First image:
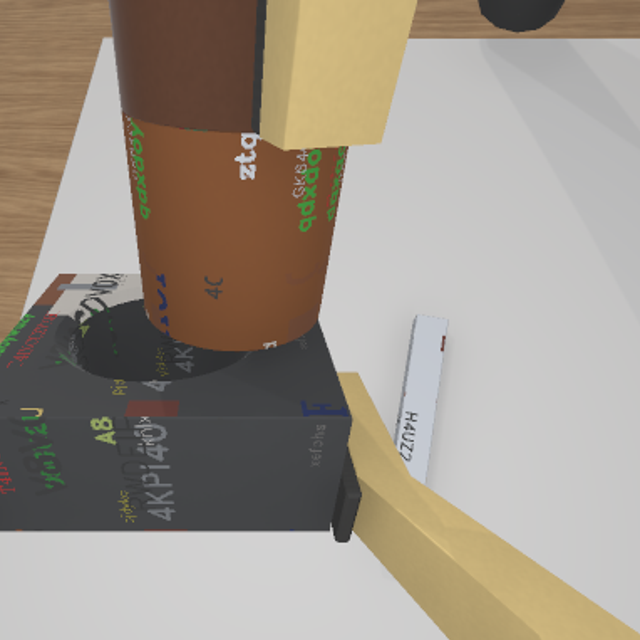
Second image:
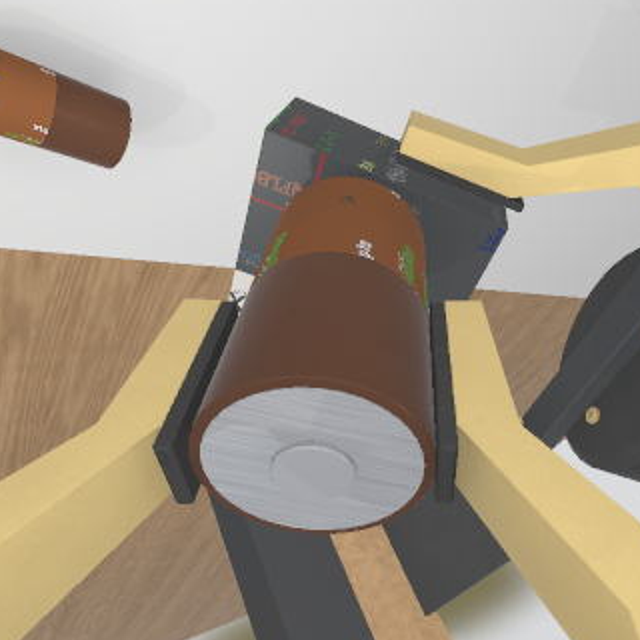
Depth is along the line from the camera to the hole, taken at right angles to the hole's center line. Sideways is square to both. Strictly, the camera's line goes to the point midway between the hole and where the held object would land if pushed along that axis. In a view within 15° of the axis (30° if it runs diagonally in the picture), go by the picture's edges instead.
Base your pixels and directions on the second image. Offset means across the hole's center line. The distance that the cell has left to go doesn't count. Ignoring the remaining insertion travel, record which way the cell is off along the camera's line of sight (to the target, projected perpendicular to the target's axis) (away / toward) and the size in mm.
Toward, 13.4 mm
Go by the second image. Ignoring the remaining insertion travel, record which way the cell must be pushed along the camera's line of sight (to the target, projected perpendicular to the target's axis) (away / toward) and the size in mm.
Away, 13.4 mm
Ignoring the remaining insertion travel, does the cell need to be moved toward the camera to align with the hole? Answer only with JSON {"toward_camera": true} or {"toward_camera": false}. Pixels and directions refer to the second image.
{"toward_camera": false}
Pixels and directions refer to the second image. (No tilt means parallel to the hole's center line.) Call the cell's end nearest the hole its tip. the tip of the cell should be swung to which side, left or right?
right
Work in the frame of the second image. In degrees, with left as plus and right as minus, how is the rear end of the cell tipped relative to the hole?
-5°
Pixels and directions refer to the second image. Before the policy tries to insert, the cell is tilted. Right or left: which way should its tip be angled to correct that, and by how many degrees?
Right, 5 degrees
